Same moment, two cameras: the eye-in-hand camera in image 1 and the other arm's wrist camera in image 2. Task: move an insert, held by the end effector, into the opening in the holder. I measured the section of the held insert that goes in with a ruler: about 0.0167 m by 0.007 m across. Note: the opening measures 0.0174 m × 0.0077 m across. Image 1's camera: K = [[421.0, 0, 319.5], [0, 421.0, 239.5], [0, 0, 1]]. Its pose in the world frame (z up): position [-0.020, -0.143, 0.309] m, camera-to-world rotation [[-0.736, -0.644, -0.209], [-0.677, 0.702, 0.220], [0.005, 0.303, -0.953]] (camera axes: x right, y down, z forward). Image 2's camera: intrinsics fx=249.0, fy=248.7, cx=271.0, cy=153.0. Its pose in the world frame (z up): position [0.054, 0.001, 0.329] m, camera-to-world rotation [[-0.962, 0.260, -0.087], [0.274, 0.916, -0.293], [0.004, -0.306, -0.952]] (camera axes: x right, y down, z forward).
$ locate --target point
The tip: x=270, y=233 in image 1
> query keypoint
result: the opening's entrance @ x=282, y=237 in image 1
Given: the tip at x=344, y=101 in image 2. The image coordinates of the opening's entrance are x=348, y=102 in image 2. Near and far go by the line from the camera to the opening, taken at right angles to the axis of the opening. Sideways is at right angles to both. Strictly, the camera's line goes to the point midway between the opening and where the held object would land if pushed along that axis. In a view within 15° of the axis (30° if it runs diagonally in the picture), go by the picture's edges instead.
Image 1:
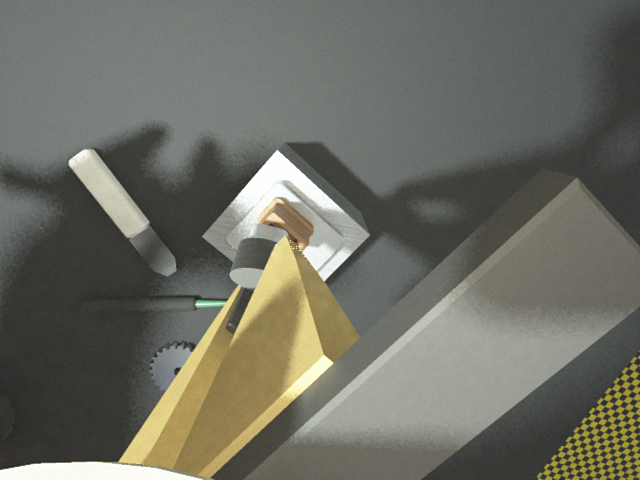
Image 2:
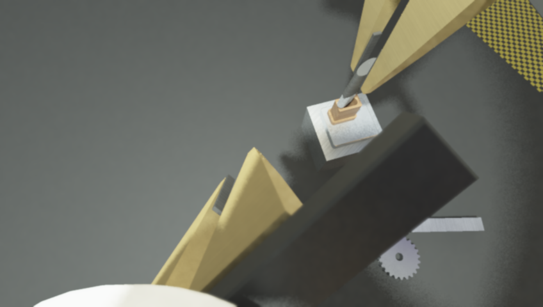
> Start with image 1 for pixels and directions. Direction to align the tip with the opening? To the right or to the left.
Right
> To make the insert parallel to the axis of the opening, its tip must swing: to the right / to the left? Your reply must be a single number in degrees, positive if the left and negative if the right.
-4
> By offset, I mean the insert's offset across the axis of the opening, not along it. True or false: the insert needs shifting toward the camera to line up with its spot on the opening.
False
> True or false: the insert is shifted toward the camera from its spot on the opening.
True
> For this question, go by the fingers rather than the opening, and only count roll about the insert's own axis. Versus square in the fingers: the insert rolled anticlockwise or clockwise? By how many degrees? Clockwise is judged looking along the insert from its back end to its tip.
25 degrees anticlockwise
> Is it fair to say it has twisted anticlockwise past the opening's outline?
Yes
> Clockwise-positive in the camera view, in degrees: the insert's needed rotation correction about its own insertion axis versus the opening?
25°
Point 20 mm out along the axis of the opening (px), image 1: x=278, y=252
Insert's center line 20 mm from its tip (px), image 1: x=267, y=250
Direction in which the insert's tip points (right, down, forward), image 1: [-0.06, -0.35, 0.93]
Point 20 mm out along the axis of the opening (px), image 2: x=355, y=91
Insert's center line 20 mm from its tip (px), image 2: x=352, y=89
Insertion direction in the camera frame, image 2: [0.00, 0.31, 0.95]
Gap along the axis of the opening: 5.5 mm
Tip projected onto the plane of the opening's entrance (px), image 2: x=342, y=104
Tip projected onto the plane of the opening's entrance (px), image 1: x=271, y=229
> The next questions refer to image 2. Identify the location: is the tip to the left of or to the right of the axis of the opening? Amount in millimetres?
3.9 mm left
